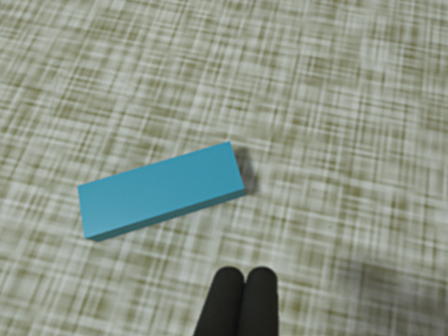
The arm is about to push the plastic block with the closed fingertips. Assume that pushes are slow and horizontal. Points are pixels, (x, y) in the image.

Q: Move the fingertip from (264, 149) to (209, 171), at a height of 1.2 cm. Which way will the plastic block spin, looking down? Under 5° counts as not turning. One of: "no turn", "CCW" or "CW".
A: no turn
